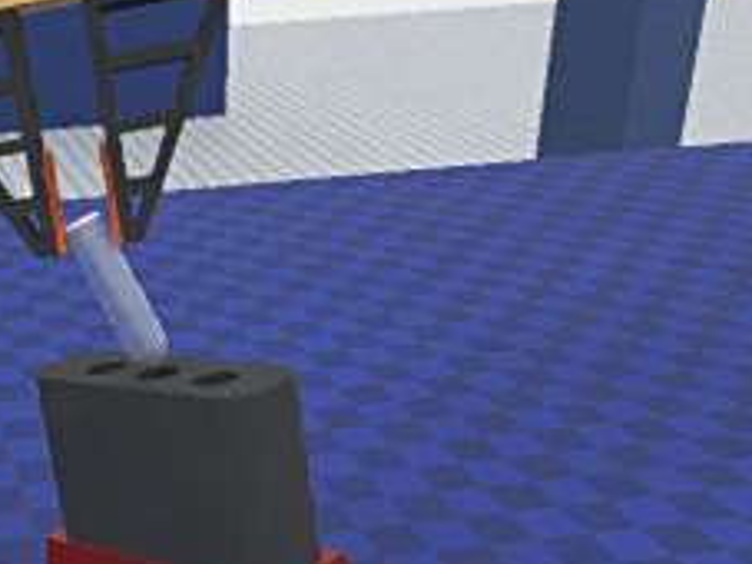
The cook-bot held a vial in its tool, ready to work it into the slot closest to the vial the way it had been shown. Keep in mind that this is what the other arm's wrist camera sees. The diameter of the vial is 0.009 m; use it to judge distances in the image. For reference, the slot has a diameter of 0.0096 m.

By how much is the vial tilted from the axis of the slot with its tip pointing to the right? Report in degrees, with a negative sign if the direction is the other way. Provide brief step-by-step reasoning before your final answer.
Tip at [155, 362]
30 mm back along its center line: [91, 241]
If it were straight, that would be at [132, 226]
The difference has a component of 43.2 px to the left
At about 4.77 px/mm, that's 43.2 / 4.77 = 9.1 mm
Its rear end leans asin(9.1 / 30) = 18° that way, so its tip points to the right
=> 18
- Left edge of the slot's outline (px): [136, 376]
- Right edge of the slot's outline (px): [180, 369]
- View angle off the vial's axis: 75°
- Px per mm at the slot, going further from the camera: 1.2
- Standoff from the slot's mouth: 2.4 mm
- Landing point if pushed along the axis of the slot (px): [157, 373]
